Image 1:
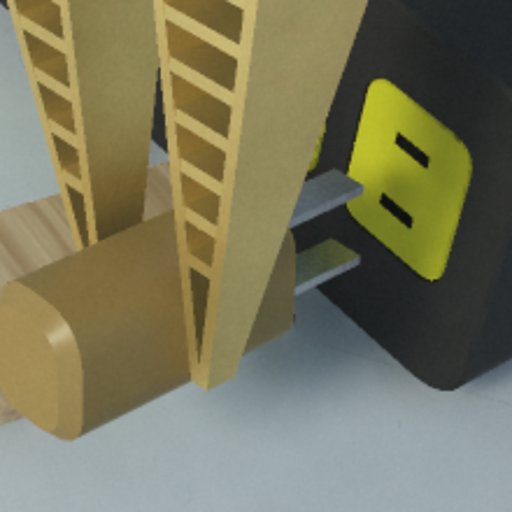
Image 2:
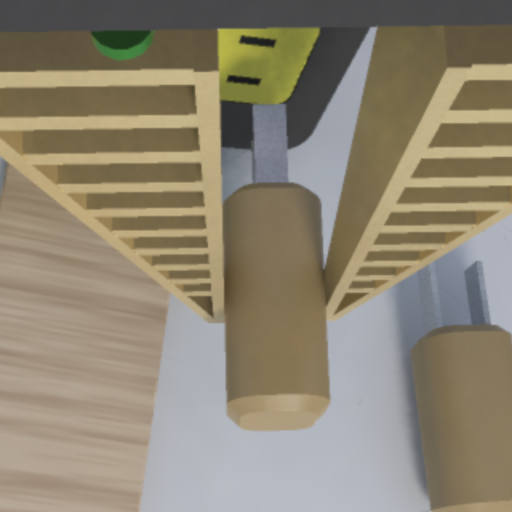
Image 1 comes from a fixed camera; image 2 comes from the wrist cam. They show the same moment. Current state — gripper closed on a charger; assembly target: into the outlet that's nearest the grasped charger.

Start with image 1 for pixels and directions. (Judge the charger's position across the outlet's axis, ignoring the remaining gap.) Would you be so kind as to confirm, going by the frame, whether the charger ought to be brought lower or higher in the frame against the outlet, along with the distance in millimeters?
Higher, 1 mm

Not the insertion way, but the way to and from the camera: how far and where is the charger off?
3 mm too close to the camera

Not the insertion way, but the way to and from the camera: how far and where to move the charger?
3 mm farther from the camera

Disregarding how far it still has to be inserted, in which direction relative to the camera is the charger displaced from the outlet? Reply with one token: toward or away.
toward

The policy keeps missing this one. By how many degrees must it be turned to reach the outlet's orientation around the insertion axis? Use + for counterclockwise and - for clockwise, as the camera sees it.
-12°

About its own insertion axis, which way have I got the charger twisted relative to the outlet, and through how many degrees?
Counterclockwise, through 12 degrees.

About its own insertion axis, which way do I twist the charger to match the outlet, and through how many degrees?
Clockwise, through 12 degrees.
